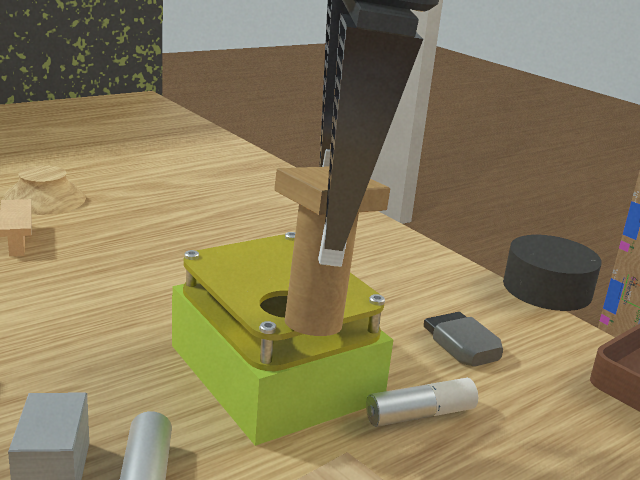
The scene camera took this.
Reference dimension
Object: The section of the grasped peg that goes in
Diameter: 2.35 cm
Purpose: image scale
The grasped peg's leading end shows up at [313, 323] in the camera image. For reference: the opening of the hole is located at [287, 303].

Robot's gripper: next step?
Tilt the grasped peg's rear end 2° left and 6° towards the camera, pivoting on its tip. Move the grasped peg 11.5 mm left and 16.9 mm away from the camera. Then guide it straight in.
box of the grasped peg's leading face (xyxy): [284, 311, 341, 336]
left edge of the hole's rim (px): [259, 301]
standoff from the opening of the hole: 1.5 mm
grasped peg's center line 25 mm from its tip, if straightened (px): [318, 268]
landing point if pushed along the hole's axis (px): [313, 326]
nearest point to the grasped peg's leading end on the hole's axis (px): [287, 300]
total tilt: 7°
